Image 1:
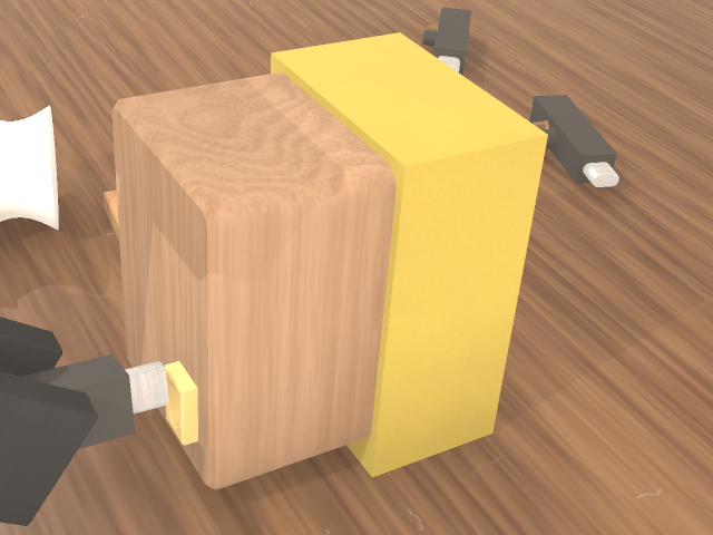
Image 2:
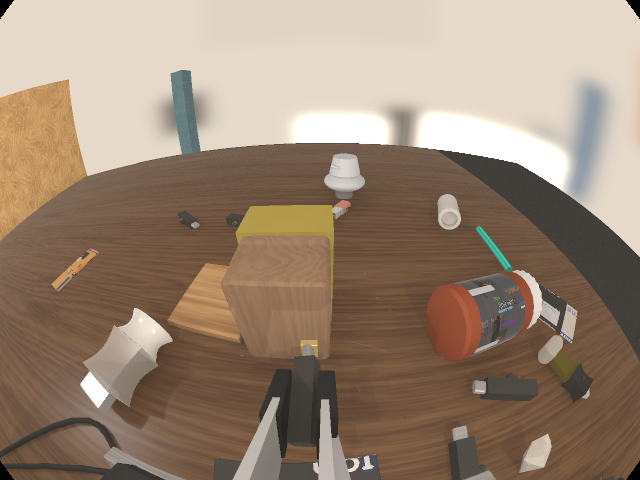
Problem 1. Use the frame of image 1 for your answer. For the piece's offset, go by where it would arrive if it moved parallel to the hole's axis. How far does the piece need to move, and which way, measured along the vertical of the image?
4.7 mm toward the bottom
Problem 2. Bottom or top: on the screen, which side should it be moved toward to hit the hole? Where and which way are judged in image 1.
bottom
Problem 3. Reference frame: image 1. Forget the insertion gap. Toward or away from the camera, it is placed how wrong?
Too much toward the camera
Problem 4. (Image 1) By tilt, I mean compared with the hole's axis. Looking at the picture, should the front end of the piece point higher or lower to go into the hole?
higher
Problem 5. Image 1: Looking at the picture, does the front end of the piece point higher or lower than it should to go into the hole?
lower
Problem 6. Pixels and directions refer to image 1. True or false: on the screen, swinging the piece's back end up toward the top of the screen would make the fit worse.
True
